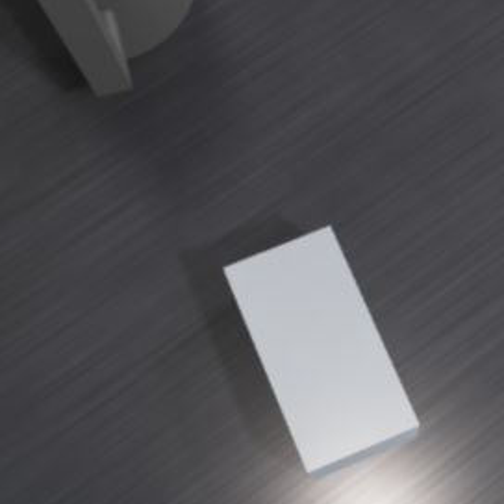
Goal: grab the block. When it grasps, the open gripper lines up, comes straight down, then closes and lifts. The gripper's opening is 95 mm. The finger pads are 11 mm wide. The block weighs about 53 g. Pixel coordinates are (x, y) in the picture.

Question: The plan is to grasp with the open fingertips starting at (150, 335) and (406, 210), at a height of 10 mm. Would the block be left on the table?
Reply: No
